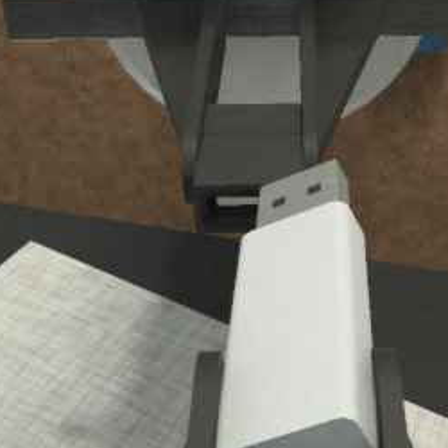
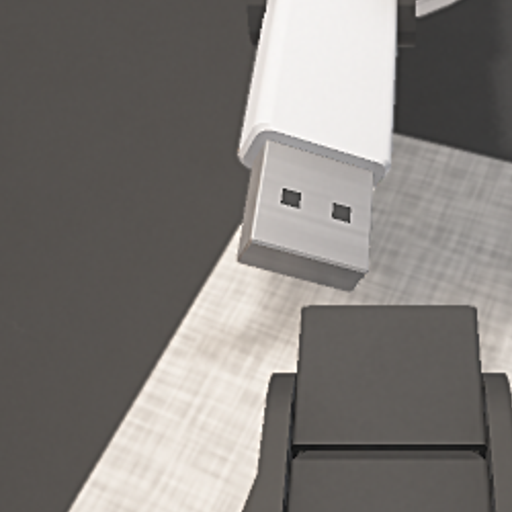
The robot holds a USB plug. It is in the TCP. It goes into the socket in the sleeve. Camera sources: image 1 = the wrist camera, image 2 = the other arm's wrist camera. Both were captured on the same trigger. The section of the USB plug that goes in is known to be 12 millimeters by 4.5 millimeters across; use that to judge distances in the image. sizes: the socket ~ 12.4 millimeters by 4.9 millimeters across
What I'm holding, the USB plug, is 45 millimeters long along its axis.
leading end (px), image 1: (304, 184)
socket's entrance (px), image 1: (249, 209)
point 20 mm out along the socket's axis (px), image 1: (242, 308)
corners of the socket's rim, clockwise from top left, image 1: (206, 196), (290, 195), (290, 221), (208, 222)
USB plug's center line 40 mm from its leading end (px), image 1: (296, 415)
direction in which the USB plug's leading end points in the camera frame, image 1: [0.02, -0.43, 0.90]
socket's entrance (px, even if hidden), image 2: (389, 331)
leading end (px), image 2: (302, 268)
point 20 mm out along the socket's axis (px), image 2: (389, 169)
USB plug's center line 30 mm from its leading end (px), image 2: (328, 42)
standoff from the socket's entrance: 3 mm
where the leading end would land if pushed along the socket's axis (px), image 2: (300, 293)
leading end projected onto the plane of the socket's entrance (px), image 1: (303, 172)

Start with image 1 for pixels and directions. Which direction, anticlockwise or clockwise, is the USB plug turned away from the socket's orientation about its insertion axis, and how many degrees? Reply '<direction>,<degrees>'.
anticlockwise,25

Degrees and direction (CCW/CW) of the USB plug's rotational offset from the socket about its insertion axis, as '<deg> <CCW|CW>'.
25 CCW

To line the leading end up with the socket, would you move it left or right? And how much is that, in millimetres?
left, 8 mm

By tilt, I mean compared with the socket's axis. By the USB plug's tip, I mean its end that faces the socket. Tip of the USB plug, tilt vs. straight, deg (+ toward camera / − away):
-2°

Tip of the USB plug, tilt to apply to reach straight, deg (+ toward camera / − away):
2°

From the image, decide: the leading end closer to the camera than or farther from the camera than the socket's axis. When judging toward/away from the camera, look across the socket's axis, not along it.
closer

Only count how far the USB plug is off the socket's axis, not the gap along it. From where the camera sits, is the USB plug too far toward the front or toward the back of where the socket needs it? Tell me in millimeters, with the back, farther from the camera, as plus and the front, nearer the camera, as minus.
-7 mm

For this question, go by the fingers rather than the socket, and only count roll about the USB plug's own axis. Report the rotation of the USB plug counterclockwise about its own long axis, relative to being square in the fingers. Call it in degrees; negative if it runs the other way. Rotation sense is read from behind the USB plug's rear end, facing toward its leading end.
25

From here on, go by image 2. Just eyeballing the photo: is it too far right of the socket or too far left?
It's too far left.
